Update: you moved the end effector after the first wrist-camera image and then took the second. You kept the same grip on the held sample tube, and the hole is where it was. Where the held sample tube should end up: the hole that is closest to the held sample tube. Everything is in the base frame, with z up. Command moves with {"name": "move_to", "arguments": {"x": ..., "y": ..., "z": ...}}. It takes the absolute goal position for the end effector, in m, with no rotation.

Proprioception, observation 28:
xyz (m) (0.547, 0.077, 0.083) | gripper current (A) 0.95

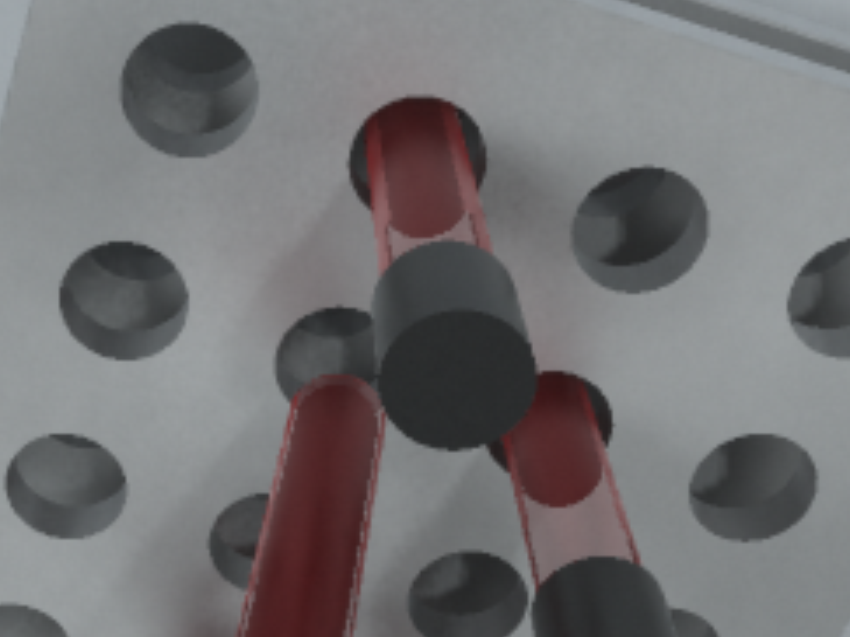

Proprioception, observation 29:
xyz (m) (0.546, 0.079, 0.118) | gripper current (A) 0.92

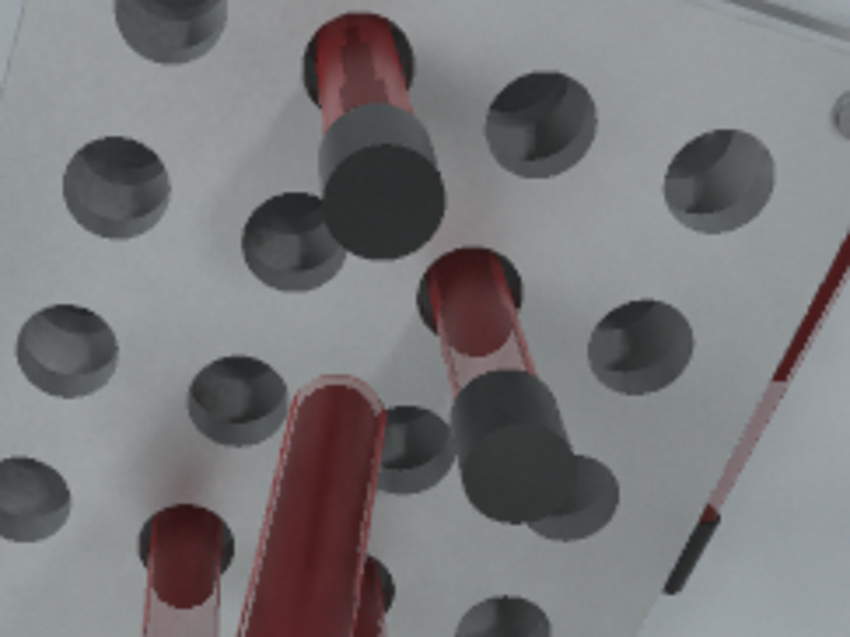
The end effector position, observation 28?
(0.547, 0.077, 0.083)

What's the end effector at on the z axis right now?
0.118

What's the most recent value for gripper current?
0.92 A
